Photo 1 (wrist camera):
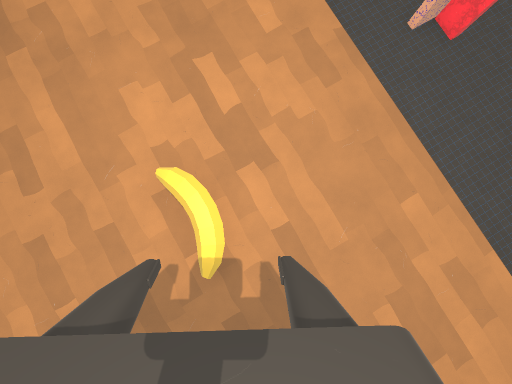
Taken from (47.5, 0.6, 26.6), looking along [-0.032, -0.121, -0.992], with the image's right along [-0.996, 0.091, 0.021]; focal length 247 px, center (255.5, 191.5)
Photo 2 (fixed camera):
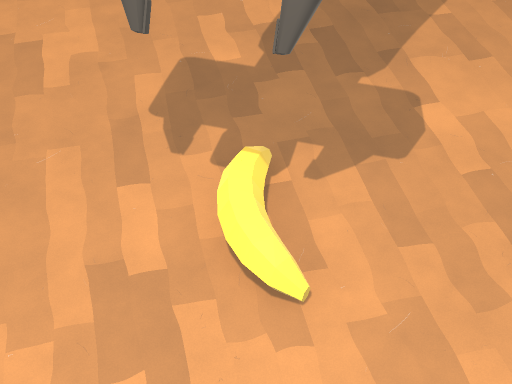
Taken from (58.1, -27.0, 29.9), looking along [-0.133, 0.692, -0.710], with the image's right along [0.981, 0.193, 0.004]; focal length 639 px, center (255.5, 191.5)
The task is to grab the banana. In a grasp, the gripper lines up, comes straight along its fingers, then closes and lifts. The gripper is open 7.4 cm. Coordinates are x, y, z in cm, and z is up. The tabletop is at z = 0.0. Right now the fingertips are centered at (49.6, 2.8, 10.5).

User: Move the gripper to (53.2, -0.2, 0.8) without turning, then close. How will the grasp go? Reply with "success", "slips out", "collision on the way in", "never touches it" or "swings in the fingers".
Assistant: success

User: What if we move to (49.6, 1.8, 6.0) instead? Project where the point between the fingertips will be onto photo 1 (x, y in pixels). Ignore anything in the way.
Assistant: (225, 240)

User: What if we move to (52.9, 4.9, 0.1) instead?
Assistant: (201, 268)

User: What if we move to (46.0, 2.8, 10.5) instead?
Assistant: (277, 255)

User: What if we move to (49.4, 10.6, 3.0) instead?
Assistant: (239, 337)

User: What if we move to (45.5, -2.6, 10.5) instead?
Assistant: (275, 172)

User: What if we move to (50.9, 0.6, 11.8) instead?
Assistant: (193, 228)

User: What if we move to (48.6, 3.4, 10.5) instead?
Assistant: (236, 268)

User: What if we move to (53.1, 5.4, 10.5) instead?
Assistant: (167, 310)
